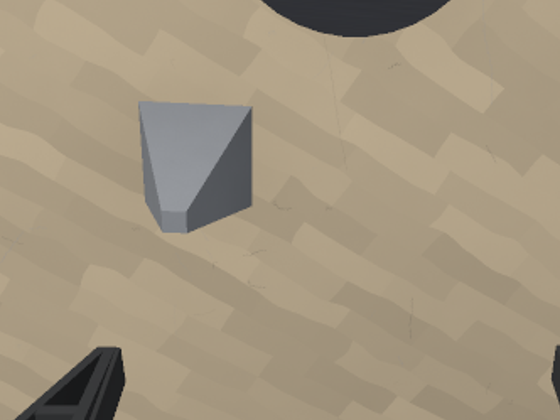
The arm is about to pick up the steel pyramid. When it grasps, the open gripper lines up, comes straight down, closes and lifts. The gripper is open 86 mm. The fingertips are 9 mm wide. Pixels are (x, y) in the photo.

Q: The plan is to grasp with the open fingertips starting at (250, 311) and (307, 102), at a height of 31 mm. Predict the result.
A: The fingers miss it, and close on air.
